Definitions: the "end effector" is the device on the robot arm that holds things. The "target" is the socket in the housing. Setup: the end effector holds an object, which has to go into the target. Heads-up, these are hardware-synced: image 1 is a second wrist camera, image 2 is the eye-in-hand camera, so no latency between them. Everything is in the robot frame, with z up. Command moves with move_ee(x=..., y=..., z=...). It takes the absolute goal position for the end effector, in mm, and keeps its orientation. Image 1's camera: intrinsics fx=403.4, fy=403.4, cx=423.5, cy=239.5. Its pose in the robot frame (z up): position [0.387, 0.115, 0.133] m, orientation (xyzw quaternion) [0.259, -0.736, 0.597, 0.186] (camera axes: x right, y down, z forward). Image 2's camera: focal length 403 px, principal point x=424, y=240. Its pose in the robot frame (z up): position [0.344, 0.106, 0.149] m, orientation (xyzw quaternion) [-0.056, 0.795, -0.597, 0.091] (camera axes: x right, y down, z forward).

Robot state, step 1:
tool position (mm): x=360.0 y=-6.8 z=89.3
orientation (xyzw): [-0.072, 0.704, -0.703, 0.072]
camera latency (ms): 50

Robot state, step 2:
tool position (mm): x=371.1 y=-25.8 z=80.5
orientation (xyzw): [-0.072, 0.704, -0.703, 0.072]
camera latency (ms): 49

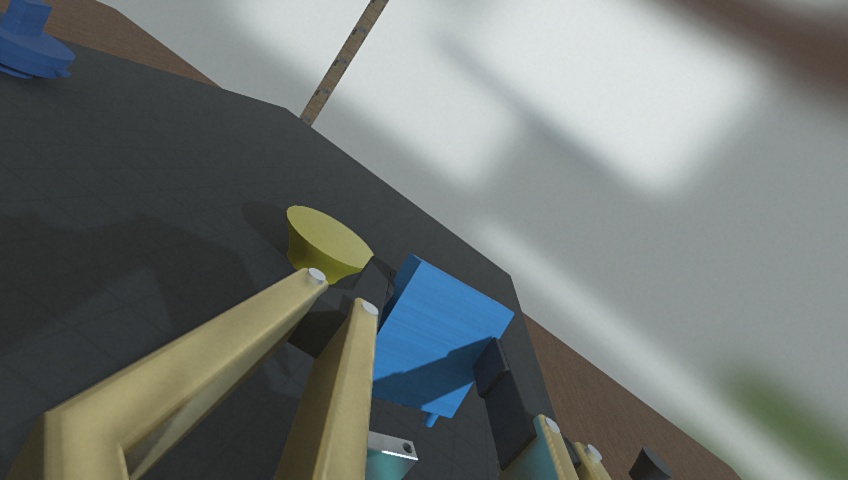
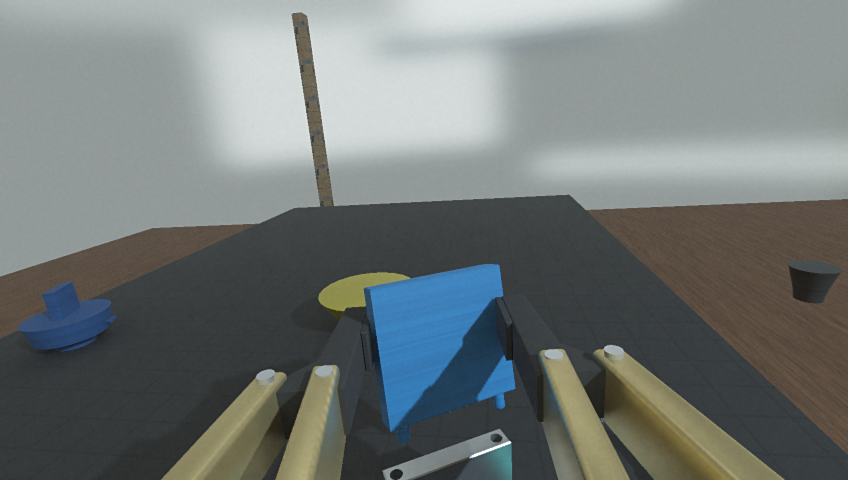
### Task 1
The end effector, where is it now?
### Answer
x=371.1 y=-25.8 z=80.5
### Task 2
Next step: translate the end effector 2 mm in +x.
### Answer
move_ee(x=373.1, y=-25.8, z=80.5)
